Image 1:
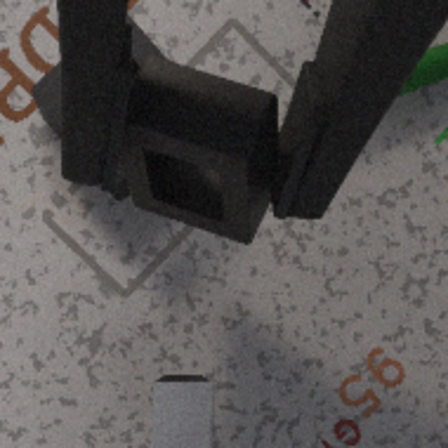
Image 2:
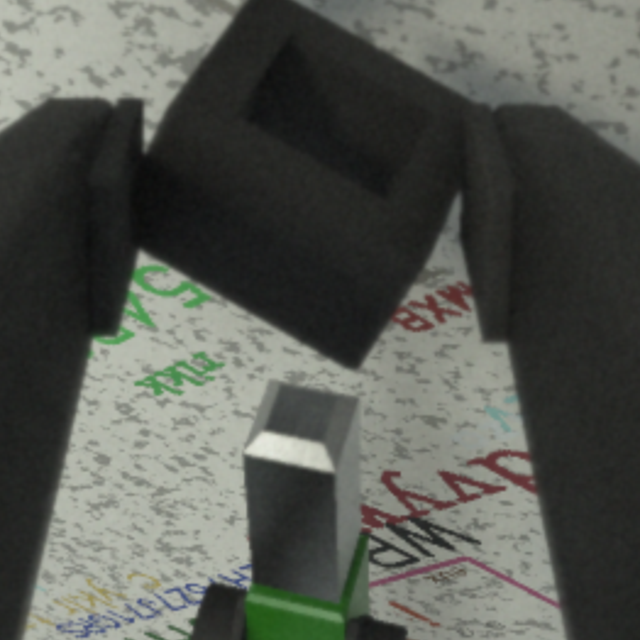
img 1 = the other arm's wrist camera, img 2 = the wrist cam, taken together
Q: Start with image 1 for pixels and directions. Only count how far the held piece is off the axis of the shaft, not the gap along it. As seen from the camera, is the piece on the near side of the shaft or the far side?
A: near
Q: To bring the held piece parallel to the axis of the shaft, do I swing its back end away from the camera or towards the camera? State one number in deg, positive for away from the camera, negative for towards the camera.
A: -7
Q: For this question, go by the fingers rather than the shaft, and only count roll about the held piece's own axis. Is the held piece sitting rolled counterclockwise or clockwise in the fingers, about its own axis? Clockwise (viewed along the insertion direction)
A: clockwise
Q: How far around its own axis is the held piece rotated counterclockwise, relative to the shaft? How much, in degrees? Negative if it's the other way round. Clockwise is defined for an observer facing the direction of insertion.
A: -4
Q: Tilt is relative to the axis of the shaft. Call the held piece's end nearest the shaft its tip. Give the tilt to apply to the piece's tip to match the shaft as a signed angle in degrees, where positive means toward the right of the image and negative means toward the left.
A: +23°
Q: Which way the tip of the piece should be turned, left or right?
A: It should be turned to the right.
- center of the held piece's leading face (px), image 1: (184, 186)
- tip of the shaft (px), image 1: (184, 379)
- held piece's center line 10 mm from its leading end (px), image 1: (207, 141)
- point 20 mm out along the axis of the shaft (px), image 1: (185, 269)
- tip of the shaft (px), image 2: (301, 413)
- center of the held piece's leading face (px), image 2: (276, 223)
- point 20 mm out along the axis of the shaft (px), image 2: (295, 281)
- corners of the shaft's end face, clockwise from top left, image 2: (280, 384), (338, 395), (323, 444), (263, 431)
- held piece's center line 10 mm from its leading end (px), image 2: (319, 145)
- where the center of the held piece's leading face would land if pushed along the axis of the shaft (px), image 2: (288, 453)
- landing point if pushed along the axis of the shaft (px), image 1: (182, 371)
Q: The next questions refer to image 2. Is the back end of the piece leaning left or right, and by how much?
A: Right, 24°
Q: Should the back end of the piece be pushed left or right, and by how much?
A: Left, 24°
